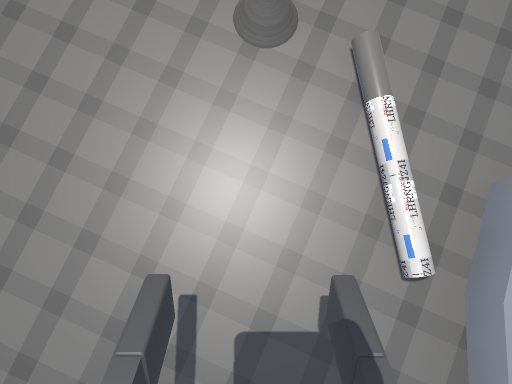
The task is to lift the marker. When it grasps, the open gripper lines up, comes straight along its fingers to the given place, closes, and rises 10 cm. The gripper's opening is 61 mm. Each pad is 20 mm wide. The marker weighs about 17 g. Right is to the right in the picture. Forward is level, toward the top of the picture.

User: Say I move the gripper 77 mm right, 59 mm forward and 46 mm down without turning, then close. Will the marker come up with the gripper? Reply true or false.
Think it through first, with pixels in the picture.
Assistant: Open fingertips: [335, 174] and [445, 175]
Their height above the table: 11 mm
Way in: clear.
The fingers overlap it by 12 mm from their tips.
Width at the pads: 16 mm
Once gripped, the pads press on it about 5° from head-on.
Weight: about 17 g
Center of mass: [390, 150]
The pads can hold that.
Answer: true

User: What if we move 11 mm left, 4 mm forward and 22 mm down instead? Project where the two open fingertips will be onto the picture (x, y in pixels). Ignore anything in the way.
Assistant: [160, 280] and [294, 281]
